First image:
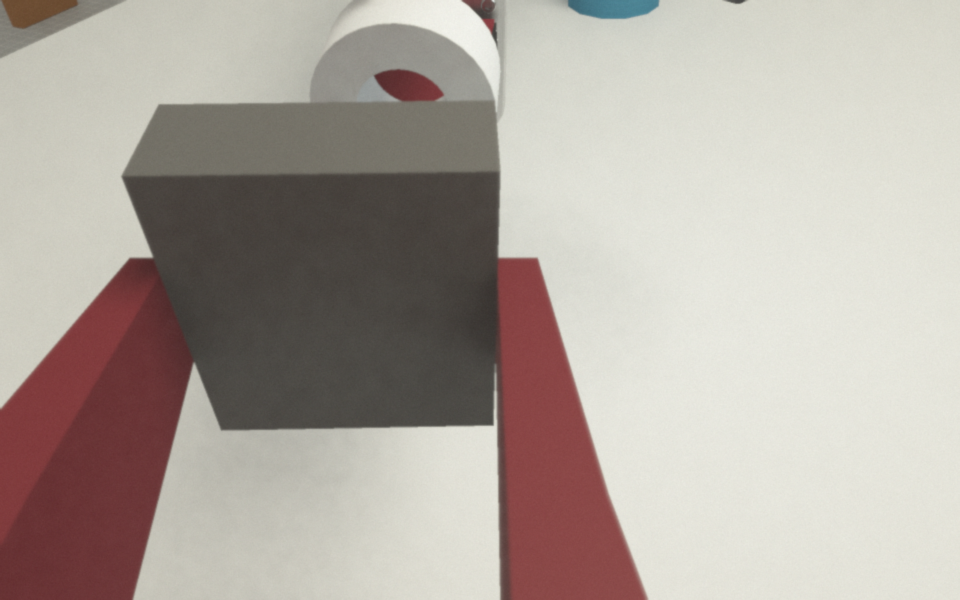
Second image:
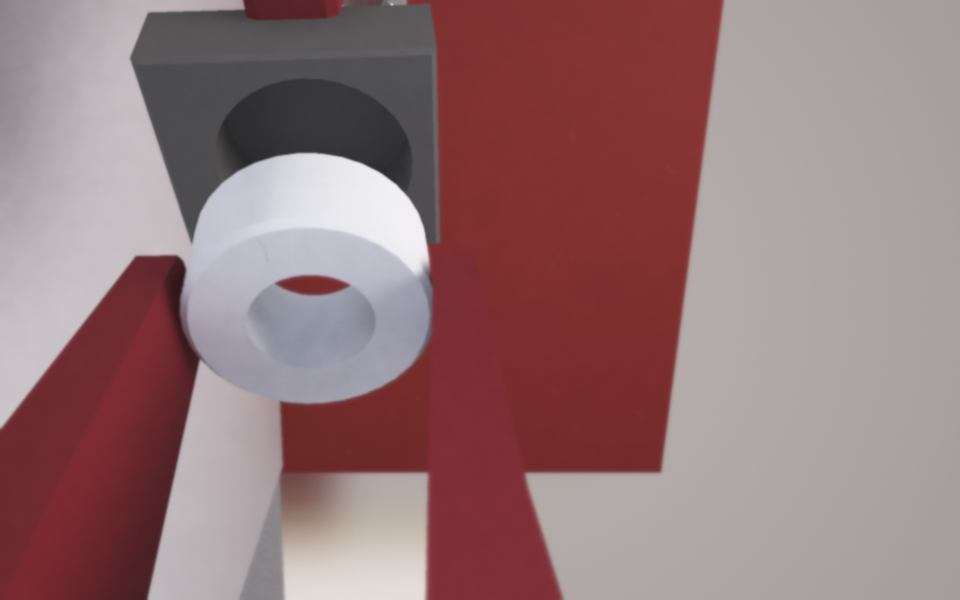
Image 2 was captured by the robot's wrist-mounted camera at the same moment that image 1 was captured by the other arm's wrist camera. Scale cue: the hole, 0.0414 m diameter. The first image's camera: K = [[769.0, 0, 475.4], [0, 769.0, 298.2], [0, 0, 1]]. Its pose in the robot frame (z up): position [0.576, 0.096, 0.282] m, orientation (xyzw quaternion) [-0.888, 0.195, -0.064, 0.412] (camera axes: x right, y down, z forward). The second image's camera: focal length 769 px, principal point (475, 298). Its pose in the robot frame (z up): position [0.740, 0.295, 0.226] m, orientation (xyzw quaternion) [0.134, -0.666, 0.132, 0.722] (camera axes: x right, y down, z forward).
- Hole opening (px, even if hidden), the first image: (346, 232)
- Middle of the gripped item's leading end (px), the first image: (403, 111)
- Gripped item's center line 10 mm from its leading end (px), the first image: (409, 86)
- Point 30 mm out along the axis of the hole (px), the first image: (360, 138)
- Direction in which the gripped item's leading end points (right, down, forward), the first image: [-0.07, 0.72, -0.69]
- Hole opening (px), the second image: (316, 165)
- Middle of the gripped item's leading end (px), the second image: (313, 252)
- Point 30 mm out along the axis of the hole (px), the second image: (310, 261)
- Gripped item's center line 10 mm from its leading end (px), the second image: (312, 289)
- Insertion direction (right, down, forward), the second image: [-0.11, -0.72, 0.69]
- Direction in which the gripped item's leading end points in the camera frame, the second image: [-0.14, -0.65, 0.75]
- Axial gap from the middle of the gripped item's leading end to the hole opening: 36.9 mm
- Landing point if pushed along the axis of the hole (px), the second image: (320, 131)
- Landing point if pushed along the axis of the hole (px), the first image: (393, 223)
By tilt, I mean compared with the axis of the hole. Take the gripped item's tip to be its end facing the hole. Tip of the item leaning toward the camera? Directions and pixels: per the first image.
No
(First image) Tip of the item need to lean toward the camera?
Yes
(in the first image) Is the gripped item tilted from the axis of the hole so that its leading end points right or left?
Left
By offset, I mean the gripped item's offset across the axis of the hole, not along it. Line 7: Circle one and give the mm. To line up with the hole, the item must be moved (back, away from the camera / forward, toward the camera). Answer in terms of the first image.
Back, away from the camera, 3.4 mm
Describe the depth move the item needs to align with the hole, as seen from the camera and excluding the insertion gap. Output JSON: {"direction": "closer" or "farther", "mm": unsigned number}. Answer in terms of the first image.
{"direction": "farther", "mm": 3.4}
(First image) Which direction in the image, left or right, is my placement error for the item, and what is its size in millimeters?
Right, 7.9 mm
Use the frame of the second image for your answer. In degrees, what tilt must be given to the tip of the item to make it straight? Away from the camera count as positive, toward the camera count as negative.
-5.4°
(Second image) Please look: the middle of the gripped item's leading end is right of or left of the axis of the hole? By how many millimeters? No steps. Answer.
0.5 mm right
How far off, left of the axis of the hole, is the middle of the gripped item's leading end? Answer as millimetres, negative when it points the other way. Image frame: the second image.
-0.5
